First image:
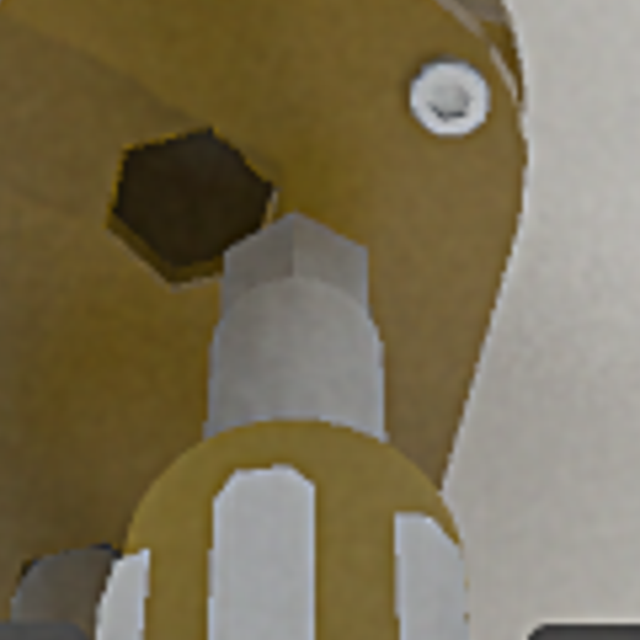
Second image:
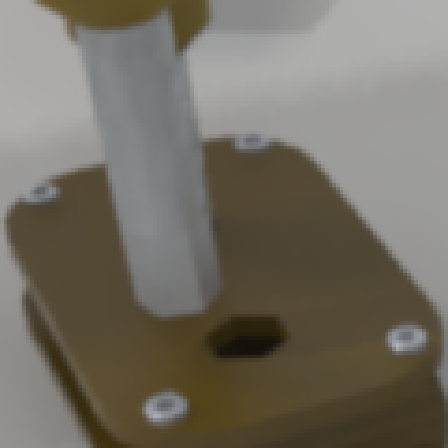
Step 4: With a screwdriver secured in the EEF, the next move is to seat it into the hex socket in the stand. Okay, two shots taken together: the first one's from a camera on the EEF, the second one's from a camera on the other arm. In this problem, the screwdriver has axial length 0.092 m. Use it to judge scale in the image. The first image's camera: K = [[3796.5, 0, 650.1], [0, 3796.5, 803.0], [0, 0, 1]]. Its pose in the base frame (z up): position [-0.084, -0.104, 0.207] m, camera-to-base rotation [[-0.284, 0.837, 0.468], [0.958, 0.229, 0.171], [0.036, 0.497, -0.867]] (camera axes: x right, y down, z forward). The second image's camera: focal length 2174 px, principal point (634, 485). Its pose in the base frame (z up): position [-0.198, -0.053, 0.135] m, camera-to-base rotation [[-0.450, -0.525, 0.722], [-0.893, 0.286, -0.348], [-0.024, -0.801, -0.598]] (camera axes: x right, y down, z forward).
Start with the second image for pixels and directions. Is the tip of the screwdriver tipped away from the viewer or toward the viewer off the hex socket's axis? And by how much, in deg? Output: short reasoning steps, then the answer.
If it were straight, the screwdriver would be seen about 59° from end-on
It's seen about 58° from end-on
Its rear end leans 59 - 58 = 1° toward the viewer, so its tip points away from the viewer
So: 1 deg away
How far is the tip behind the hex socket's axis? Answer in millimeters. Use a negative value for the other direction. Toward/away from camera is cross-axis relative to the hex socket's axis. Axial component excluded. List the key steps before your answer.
The second image: tip at (180, 298), hex socket at (247, 335)
The first image: tip at (297, 285), hex socket at (190, 210)
Let g be the gap along the axis, d the offset away from the second image's camera, and s the offset to the right in the second image
s ≈ -6.1 mm
In the second image it looks 4.6 mm out along the axis: 0.85 g + 0.53 d + 0.01 s = 4.6
In the first image it looks 2.7 mm out along the axis: 0.37 g + 0.89 d - 0.26 s = 2.7
Solving: g = 6.3 mm, d = -1.4 mm
So: -1.4
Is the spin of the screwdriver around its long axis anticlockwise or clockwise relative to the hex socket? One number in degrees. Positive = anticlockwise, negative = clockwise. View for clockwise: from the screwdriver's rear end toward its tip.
+16
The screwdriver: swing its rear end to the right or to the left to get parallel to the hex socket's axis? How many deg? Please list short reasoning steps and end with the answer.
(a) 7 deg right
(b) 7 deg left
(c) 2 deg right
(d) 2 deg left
Tip at (180, 298)
30 mm back along its center line: (123, 29)
If it were straight, that would be at (132, 23)
The difference has a component of 9.9 px to the left
At about 10.99 px/mm, that's 9.9 / 10.99 = 0.9 mm
Its rear end leans asin(0.9 / 30) = 2° that way, so its tip points to the right
So: c
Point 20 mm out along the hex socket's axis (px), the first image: (162, 357)
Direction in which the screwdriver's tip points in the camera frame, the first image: [-0.08, -0.49, 0.87]
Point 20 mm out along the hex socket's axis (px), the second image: (221, 163)
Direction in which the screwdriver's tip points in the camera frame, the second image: [0.05, 0.78, 0.63]
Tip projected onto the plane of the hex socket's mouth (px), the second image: (189, 350)
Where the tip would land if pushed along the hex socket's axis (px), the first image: (302, 241)
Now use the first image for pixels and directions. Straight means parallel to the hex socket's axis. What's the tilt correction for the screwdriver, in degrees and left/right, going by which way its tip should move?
2° right
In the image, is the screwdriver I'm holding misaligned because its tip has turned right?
No
